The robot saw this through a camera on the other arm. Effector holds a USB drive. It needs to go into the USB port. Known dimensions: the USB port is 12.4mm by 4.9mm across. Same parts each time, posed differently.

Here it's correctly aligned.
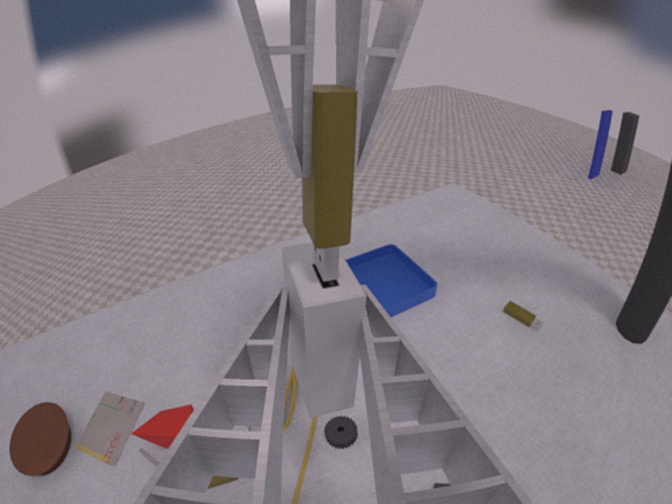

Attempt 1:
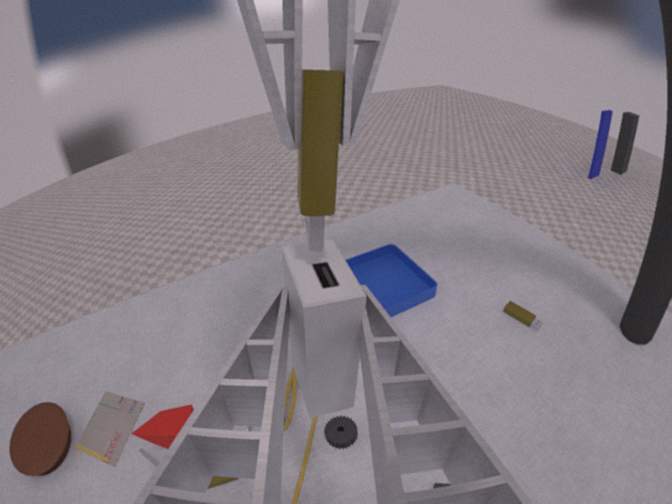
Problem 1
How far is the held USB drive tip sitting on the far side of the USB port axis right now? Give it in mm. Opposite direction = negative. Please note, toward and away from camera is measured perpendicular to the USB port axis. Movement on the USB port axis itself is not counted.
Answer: +9.0
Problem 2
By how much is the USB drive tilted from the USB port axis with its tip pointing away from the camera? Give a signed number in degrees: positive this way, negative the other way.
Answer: -4
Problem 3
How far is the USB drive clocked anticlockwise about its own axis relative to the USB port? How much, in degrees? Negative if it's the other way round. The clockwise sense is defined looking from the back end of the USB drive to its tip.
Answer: -9
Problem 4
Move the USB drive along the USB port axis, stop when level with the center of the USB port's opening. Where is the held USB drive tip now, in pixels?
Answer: (314, 257)
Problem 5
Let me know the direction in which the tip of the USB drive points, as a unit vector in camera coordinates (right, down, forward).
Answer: [-0.05, 0.87, 0.49]
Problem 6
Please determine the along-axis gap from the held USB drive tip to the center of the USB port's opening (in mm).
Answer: 5.9 mm

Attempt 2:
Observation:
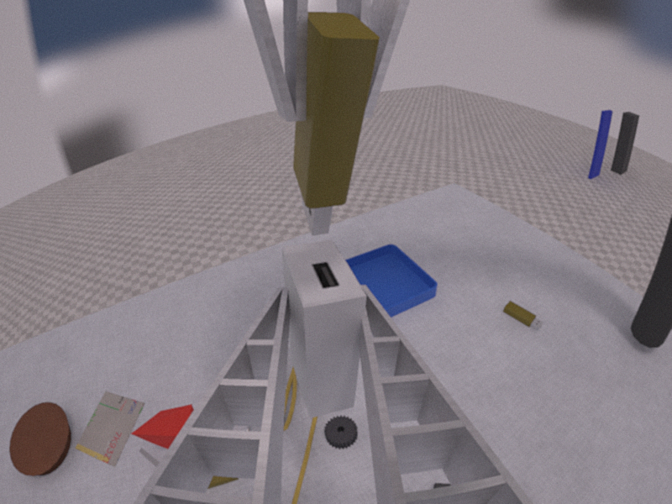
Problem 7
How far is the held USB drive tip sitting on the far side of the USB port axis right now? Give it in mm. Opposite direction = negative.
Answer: -1.3
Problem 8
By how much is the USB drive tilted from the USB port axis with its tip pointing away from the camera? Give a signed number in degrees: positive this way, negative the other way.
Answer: +21
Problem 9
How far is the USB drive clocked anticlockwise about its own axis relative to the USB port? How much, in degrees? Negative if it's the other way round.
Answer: 0
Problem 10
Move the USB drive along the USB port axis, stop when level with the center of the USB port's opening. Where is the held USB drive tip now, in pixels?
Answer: (315, 277)
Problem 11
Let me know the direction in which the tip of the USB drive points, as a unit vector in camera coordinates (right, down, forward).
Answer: [-0.12, 0.59, 0.80]
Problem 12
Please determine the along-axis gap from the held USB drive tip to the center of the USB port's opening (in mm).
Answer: 19.7 mm

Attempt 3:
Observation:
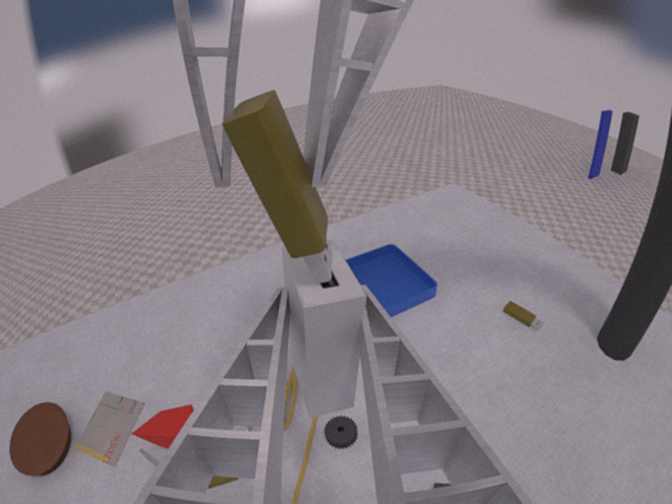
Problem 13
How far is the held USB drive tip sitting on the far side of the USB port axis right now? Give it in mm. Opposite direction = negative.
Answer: -0.1
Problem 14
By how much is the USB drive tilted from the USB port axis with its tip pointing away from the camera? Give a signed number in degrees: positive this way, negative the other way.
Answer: +8
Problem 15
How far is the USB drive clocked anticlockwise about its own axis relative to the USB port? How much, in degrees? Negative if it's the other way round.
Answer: -22
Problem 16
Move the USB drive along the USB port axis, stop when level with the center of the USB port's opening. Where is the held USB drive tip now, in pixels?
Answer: (324, 274)
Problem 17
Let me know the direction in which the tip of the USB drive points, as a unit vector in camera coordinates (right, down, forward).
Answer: [0.31, 0.72, 0.63]
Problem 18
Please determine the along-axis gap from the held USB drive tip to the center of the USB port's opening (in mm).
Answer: 2.6 mm
